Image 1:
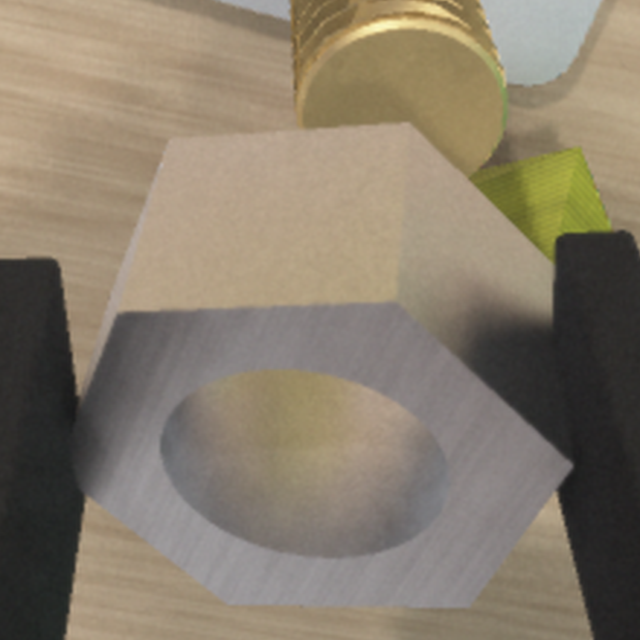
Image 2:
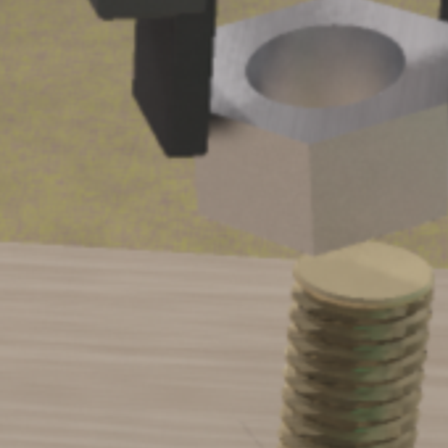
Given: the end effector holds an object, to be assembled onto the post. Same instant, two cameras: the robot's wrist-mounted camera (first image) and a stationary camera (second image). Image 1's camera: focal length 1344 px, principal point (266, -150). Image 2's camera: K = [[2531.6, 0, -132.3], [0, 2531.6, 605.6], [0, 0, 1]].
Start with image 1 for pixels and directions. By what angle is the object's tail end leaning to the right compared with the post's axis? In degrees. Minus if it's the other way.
-10
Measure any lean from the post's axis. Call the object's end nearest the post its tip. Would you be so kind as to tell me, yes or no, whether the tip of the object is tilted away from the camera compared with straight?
No
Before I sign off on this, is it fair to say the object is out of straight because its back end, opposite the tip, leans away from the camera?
Yes
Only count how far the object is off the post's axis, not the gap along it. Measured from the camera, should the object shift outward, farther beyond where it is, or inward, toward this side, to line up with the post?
Inward
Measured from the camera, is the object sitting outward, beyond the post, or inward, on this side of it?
Outward
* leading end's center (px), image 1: (328, 280)
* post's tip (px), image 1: (402, 115)
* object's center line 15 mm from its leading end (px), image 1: (306, 443)
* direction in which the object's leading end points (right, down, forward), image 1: [0.14, -0.50, 0.86]
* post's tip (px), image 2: (364, 269)
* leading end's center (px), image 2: (329, 177)
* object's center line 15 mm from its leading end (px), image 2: (325, 78)
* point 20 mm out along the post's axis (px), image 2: (378, 133)
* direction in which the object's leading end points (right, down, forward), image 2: [0.15, 0.73, 0.66]
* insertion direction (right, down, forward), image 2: [0.01, 0.84, 0.55]
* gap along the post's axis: 16.1 mm
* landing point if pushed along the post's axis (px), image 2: (318, 287)
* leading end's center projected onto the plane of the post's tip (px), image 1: (319, 162)
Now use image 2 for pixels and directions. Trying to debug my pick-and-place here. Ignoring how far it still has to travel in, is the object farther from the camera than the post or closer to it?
Closer
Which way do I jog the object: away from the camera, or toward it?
away
